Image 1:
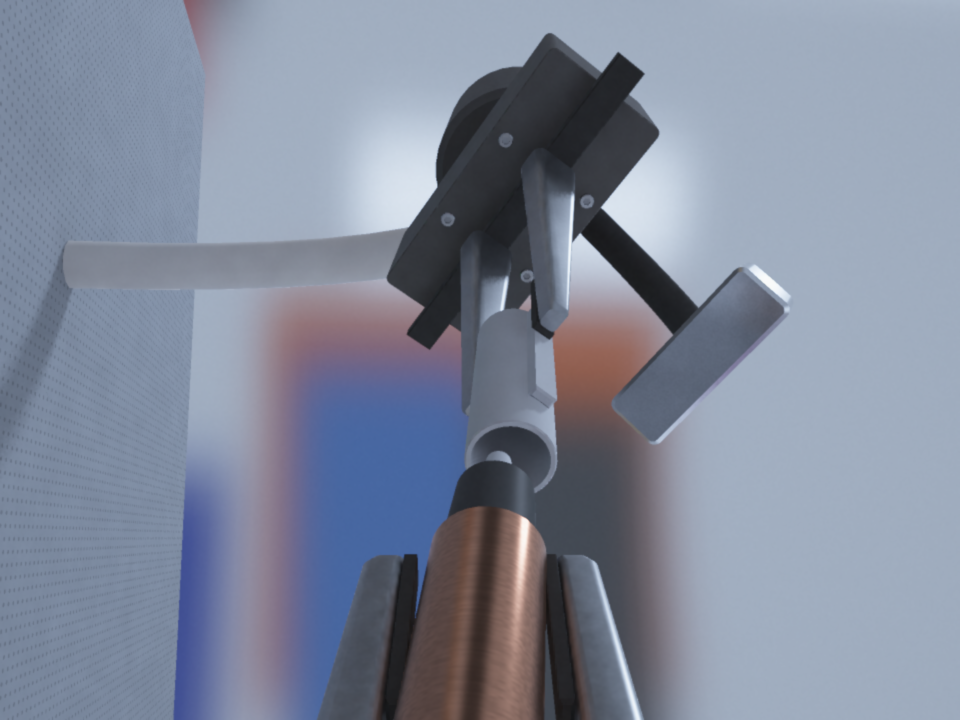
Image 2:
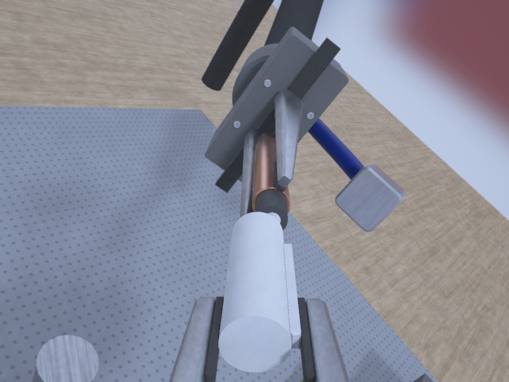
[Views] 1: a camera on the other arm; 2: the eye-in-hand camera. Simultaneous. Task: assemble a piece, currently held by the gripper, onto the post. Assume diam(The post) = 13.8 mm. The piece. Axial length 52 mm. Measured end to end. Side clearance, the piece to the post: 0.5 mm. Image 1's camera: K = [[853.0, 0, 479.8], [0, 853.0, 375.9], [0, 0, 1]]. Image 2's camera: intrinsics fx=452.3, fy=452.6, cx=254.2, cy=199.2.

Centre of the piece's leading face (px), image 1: (510, 461)
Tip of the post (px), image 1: (498, 461)
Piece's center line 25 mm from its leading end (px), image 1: (512, 396)
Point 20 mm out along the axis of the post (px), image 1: (504, 406)
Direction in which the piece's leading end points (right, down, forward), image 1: [-0.04, 0.45, -0.89]
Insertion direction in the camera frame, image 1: [-0.08, 0.43, -0.90]
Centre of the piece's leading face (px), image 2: (257, 234)
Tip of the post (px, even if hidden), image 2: (272, 231)
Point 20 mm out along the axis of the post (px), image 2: (273, 259)
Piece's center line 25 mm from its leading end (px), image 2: (256, 277)
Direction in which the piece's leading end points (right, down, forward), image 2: [0.02, -0.43, 0.90]
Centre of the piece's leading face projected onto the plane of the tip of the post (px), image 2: (258, 217)
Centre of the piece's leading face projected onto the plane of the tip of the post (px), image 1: (507, 500)
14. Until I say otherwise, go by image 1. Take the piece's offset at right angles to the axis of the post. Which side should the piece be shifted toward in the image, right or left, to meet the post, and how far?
Left, 2.1 mm
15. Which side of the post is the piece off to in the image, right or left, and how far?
Right, 2.1 mm
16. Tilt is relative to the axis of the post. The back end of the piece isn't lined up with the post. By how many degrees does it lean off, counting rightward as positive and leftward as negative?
-2°
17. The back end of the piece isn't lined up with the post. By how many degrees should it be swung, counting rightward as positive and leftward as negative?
+2°
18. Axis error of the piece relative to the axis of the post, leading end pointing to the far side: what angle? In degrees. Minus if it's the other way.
1
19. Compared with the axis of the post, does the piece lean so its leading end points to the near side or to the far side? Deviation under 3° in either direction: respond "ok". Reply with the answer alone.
ok
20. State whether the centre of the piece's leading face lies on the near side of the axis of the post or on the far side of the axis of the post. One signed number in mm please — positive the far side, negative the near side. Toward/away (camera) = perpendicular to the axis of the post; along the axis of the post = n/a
7.4
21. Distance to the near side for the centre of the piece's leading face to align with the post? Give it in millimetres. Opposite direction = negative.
7.4
